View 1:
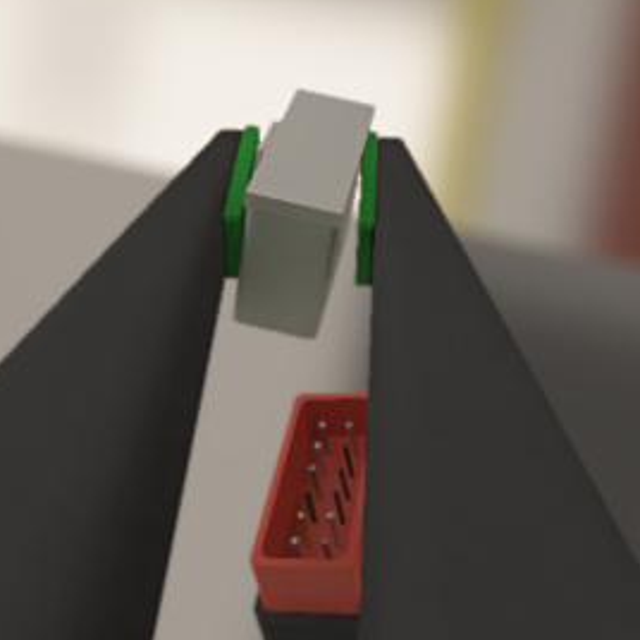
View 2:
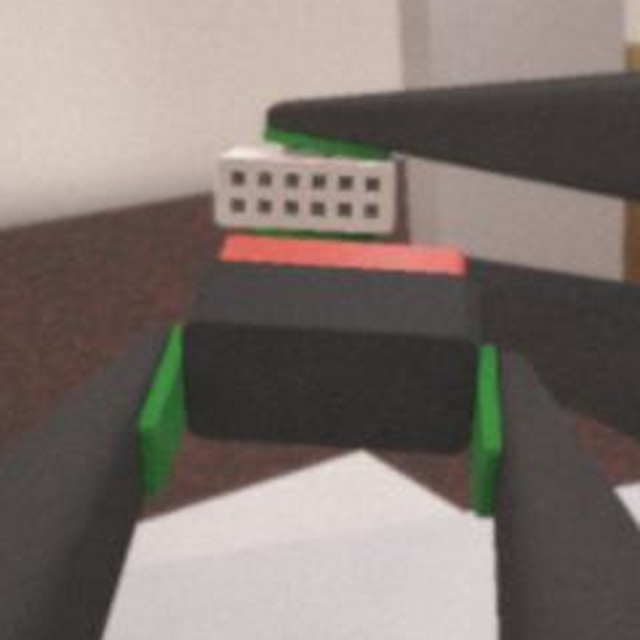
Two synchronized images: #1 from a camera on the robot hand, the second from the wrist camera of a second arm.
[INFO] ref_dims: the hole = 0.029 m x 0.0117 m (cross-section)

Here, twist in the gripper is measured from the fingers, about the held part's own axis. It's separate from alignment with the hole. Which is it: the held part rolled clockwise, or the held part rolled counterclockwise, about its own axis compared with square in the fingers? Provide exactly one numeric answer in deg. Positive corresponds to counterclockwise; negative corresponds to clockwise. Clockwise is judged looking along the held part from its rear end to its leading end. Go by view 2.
-7
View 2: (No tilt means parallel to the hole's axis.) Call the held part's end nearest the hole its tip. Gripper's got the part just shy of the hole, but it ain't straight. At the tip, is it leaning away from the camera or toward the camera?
Toward
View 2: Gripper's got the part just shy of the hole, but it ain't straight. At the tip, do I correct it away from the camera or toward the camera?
Away
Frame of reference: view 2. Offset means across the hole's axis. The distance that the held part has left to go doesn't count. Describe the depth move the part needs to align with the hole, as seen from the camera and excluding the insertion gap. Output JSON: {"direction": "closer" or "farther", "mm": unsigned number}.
{"direction": "closer", "mm": 1.7}
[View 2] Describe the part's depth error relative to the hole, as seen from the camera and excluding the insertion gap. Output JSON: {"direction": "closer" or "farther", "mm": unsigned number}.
{"direction": "farther", "mm": 1.7}
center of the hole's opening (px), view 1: [321, 471]
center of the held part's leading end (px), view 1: [295, 268]
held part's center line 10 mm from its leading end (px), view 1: [306, 207]
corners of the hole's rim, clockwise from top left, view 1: [302, 399], [375, 397], [345, 559], [258, 557]
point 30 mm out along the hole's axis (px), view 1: [278, 303]
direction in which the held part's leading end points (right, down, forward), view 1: [-0.16, 0.88, 0.45]
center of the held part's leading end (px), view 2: [304, 195]
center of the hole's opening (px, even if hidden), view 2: [344, 288]
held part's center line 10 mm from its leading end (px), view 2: [307, 188]
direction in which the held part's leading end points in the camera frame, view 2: [0.02, 0.24, -0.97]
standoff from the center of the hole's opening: 29.2 mm
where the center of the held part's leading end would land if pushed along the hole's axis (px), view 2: [282, 287]
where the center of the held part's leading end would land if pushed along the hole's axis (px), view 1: [334, 427]
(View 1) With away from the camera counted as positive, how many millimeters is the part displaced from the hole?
7.7 mm
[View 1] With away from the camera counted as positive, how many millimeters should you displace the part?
-7.7 mm
